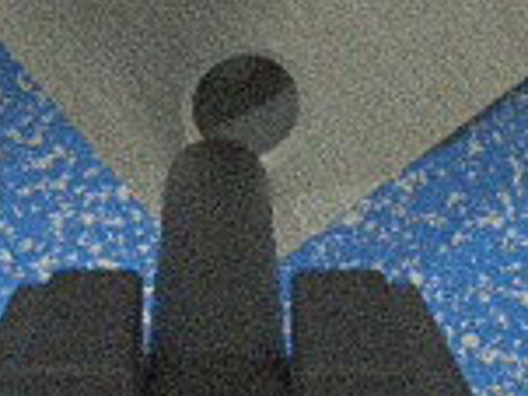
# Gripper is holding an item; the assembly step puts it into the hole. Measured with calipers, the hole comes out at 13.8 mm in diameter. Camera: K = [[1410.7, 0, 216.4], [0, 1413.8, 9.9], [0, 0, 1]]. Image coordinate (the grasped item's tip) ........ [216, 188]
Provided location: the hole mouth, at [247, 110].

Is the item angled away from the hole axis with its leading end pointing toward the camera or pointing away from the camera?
Away

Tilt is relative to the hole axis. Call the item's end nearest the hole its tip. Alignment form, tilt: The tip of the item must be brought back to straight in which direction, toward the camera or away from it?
The tip must be brought back 4° toward the camera.

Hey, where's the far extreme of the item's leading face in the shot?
[230, 236]

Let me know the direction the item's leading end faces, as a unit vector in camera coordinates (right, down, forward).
[0.00, -0.21, 0.98]

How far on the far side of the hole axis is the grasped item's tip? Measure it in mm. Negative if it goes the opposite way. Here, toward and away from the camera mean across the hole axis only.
5.4

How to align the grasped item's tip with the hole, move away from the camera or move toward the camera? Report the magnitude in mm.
Toward, 5.4 mm

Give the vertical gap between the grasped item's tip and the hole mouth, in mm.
8.9 mm

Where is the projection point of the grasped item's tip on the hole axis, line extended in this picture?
[255, 134]

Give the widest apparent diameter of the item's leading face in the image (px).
105 px

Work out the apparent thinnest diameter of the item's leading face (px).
99 px

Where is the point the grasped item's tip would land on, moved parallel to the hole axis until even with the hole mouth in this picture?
[210, 162]

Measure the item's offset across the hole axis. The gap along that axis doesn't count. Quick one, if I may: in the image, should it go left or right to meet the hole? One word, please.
right
